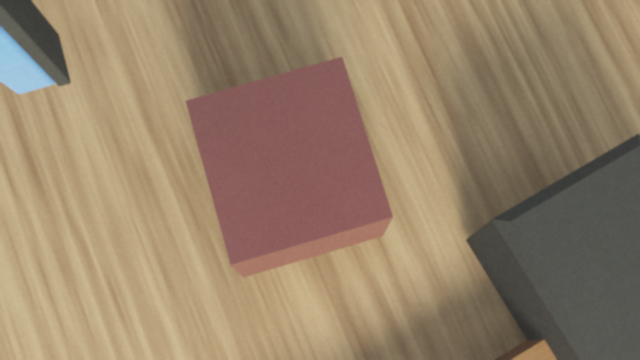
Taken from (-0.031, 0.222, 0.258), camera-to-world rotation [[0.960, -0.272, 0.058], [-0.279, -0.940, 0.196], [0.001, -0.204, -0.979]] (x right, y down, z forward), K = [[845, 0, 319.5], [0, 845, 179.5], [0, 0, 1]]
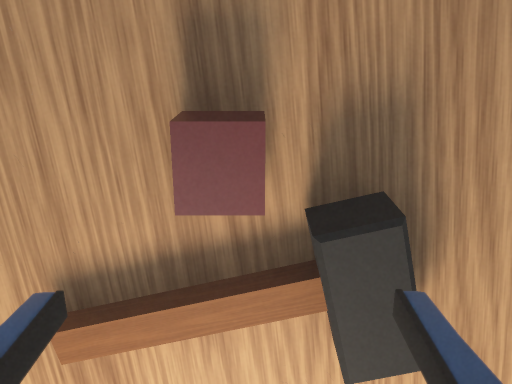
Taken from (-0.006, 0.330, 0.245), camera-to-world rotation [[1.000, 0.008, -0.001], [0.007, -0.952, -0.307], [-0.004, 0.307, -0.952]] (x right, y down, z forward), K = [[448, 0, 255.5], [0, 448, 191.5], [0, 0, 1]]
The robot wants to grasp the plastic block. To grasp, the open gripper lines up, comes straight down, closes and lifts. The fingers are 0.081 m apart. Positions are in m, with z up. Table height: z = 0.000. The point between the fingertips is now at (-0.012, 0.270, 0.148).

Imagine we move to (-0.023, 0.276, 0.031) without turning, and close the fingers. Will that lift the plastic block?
Yes

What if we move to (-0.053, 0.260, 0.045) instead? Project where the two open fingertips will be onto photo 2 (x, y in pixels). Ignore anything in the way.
(71, 204) and (243, 203)

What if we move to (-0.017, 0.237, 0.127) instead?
(90, 359) and (348, 358)

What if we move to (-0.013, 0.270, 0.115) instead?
(107, 247) and (363, 246)
